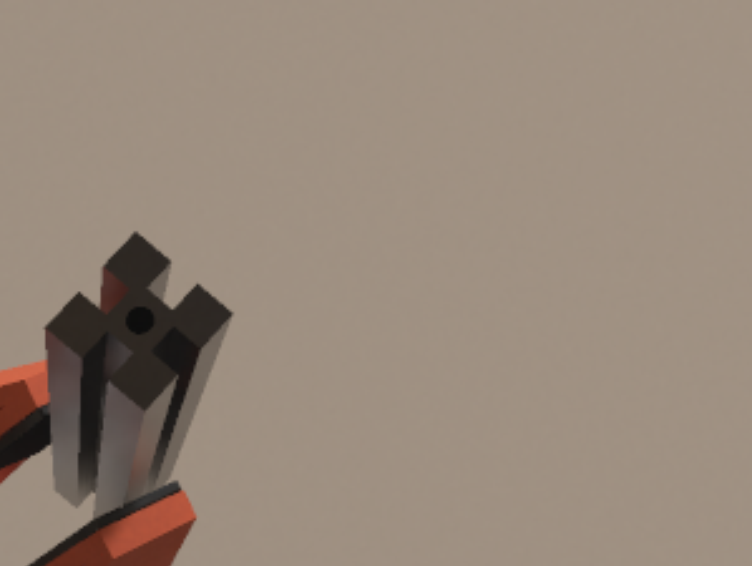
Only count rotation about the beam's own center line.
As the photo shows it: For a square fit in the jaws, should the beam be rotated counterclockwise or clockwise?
Clockwise
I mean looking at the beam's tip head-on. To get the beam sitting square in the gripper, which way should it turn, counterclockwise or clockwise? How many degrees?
Clockwise, 22 degrees
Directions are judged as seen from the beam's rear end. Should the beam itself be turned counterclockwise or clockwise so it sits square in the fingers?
Counterclockwise
